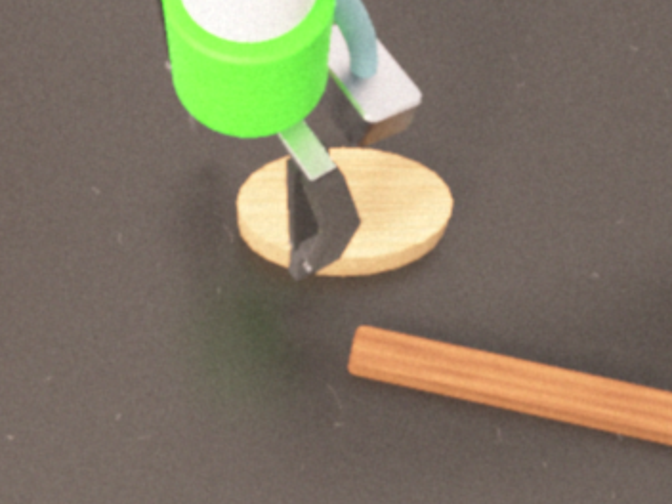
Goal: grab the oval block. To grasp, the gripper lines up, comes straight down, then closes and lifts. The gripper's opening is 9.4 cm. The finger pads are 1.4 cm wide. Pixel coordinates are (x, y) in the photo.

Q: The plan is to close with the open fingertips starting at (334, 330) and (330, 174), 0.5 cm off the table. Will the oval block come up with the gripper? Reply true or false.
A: false
